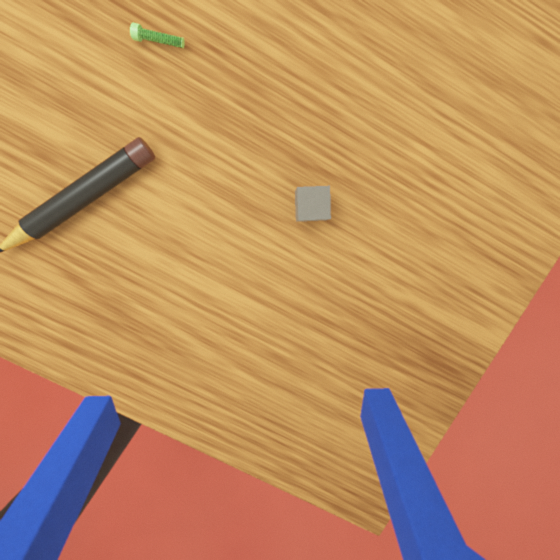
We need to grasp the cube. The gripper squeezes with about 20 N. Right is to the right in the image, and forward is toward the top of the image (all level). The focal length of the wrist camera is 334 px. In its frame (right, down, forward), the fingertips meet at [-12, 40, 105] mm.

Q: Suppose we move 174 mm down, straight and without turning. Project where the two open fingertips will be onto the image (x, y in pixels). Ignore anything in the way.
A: [211, 300] and [304, 299]

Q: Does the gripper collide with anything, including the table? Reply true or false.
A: true
